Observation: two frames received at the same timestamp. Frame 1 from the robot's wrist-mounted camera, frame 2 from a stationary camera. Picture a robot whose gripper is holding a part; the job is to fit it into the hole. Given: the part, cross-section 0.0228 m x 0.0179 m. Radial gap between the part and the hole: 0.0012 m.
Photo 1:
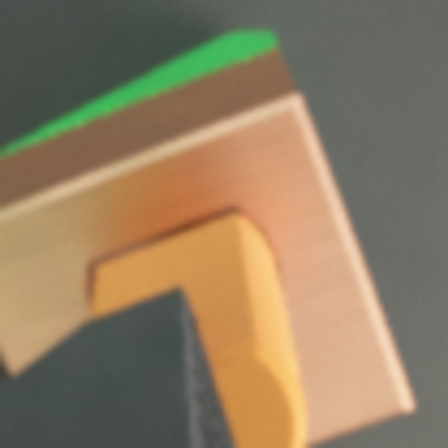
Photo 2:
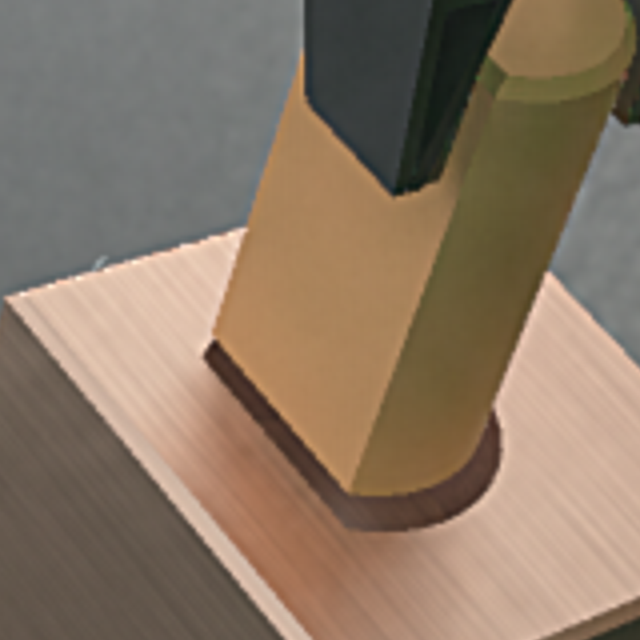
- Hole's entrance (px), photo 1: (183, 286)
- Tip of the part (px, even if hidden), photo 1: (186, 282)
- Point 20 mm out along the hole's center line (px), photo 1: (184, 347)
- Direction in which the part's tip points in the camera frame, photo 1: [0.01, -0.46, 0.89]
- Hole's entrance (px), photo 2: (350, 414)
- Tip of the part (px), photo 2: (340, 400)
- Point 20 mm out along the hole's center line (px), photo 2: (417, 229)
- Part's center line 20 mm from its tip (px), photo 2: (407, 214)
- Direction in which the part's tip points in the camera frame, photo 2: [-0.33, 0.75, 0.58]
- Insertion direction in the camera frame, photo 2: [-0.33, 0.75, 0.58]
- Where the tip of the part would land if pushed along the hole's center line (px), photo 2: (336, 411)
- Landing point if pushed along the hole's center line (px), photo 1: (186, 278)
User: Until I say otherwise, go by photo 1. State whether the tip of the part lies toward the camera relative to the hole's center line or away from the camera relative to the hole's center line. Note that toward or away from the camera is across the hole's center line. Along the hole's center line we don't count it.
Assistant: Toward
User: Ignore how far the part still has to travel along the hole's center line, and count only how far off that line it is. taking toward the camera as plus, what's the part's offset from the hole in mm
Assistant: +1.0 mm
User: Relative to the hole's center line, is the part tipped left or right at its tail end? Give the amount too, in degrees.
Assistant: 0°
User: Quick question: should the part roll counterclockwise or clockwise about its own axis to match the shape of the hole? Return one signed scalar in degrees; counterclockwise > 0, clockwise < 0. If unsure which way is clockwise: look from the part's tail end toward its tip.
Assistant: 0
